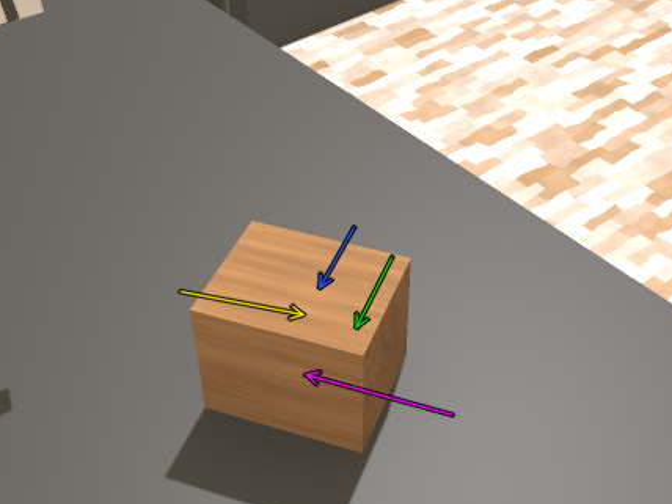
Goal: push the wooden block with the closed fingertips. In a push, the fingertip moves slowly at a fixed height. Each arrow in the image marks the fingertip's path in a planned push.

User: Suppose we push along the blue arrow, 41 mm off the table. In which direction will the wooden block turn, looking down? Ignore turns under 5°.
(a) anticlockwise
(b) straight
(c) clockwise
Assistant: b

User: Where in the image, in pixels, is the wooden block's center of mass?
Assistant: (306, 334)

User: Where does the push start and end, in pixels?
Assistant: From (354, 227) to (319, 287)
